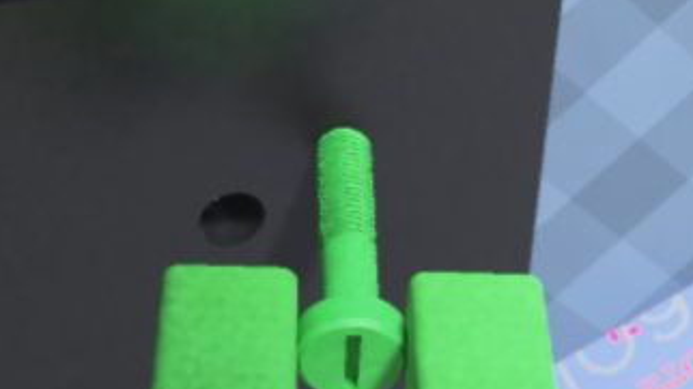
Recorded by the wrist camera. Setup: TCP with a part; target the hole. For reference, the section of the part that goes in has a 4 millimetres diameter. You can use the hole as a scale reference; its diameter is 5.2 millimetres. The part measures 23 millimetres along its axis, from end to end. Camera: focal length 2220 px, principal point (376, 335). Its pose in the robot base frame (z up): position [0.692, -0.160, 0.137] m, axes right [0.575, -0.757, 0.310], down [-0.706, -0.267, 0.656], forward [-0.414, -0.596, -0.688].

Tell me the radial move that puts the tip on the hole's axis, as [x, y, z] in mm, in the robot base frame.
[-9.3, 3.7, 0.0]
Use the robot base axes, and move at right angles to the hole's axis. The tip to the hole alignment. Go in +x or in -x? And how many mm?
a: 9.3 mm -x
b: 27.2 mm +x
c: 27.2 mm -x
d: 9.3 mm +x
a
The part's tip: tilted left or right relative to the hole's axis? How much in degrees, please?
Right, 15°
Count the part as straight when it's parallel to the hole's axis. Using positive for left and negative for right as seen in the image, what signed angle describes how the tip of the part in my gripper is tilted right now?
-15°
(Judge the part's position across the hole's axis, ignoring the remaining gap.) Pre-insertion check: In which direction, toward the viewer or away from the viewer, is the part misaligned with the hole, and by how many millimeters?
Toward the viewer, 2.4 mm
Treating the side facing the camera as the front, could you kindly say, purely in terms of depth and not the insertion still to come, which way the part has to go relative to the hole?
Toward the back
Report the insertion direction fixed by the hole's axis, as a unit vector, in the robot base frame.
[0.00, 0.00, -1.00]
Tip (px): (343, 148)
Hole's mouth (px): (231, 220)
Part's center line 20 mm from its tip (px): (351, 337)
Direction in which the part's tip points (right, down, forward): [-0.04, -0.69, 0.72]
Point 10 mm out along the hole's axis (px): (269, 306)
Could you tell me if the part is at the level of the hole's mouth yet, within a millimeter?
Yes
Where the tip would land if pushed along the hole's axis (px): (340, 143)
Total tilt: 16°
